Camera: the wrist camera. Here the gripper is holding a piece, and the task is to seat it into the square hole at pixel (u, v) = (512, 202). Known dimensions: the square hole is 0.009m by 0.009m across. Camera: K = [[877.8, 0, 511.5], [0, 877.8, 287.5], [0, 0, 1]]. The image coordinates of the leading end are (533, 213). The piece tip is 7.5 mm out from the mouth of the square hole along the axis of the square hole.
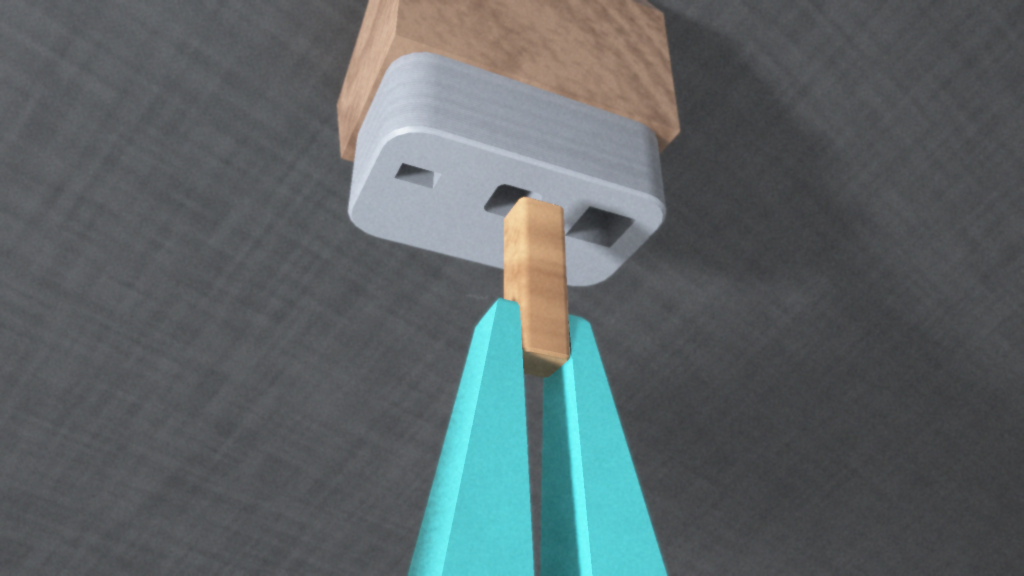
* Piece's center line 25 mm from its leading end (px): (536, 339)
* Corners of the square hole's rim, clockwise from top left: (500, 182), (544, 195), (524, 222), (481, 210)
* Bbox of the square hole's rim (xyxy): [481, 182, 544, 222]
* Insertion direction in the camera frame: [0.00, -0.84, 0.54]
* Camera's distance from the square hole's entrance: 16.5 cm
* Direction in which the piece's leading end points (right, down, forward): [0.00, -0.86, 0.51]
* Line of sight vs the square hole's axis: 52 degrees
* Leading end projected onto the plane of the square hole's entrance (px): (532, 180)

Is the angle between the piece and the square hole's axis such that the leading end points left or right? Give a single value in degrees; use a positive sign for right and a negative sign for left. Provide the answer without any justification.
0

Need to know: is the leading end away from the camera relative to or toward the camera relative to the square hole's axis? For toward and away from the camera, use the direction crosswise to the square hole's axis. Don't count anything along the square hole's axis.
Toward

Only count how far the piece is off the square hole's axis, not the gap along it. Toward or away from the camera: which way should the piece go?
Away from the camera

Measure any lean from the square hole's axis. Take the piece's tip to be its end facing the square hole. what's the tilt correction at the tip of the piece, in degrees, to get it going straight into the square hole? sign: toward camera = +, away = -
-2°

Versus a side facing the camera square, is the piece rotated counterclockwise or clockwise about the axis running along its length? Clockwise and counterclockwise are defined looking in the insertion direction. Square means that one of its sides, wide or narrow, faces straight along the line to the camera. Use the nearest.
Clockwise
